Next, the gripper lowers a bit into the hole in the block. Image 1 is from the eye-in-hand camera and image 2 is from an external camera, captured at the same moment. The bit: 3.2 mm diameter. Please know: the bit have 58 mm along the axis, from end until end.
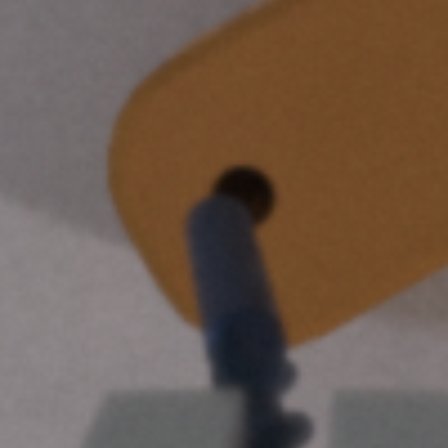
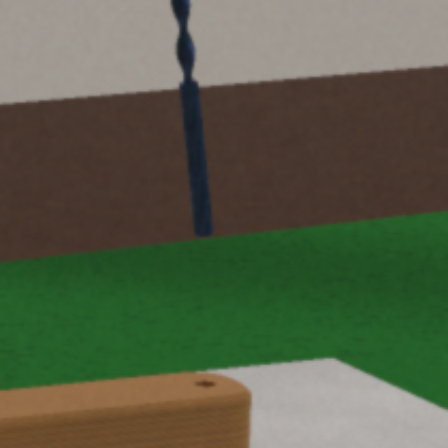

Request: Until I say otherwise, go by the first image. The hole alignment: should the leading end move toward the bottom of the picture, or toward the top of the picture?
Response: down
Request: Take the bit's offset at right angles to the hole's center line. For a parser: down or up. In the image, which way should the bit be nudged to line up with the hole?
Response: down
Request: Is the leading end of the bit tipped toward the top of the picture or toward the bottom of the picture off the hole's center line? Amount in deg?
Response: up, 2.1°
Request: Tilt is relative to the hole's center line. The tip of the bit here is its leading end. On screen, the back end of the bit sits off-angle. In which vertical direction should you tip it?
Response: Up
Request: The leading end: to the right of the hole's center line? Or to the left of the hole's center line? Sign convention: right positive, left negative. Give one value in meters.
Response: 0.0010
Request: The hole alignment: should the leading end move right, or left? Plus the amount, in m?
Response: left, 0.0010 m
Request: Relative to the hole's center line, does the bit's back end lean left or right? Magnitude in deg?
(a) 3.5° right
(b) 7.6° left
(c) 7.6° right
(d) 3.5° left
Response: c
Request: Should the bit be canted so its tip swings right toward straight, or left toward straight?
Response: Right
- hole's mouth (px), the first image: x=242, y=197
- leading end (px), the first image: x=218, y=227
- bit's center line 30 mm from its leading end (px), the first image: x=252, y=371
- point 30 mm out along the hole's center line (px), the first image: x=191, y=286
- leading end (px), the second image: x=204, y=235
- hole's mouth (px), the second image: x=205, y=384
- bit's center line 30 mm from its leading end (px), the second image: x=186, y=59
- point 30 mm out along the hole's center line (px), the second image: x=211, y=211
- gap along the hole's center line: 0.0263 m
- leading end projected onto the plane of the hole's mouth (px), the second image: x=199, y=387
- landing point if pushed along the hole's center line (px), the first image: x=259, y=158
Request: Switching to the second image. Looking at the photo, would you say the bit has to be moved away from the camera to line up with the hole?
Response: Yes
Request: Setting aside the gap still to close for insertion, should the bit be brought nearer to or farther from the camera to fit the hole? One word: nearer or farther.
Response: farther
